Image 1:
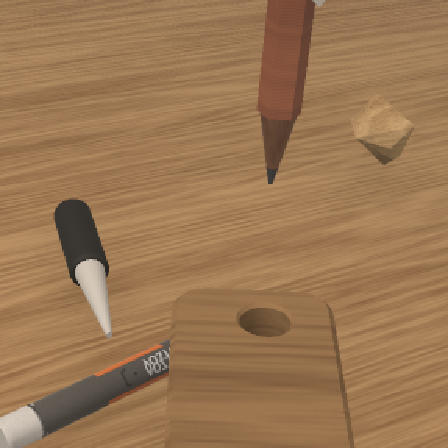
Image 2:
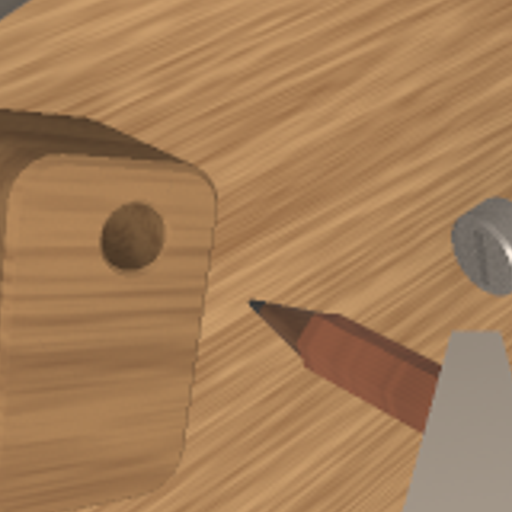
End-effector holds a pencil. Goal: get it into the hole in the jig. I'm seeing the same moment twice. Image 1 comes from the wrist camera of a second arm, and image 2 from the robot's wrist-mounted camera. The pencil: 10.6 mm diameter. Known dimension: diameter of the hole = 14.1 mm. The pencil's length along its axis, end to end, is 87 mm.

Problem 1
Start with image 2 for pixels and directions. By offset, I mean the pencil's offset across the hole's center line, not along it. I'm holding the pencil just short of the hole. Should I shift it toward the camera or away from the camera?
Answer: I should shift it away from the camera.

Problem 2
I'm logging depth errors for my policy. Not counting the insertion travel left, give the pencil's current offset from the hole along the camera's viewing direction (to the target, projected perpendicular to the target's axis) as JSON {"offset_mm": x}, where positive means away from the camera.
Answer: {"offset_mm": -2.2}

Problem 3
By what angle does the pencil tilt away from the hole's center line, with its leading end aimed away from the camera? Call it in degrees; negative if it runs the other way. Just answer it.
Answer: -1

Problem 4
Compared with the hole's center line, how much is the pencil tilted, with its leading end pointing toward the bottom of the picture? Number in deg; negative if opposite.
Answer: 1
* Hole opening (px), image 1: [265, 319]
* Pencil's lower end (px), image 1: [270, 183]
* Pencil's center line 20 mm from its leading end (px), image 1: [279, 108]
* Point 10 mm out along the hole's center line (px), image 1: [268, 288]
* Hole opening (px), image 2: [137, 239]
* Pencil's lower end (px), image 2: [250, 302]
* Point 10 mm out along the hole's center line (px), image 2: [164, 254]
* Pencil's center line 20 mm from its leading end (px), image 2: [325, 341]
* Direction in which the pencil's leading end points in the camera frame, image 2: [-0.74, -0.38, 0.55]
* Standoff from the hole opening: 40.7 mm
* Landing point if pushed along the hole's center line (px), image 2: [129, 233]
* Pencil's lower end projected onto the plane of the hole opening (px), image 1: [258, 316]
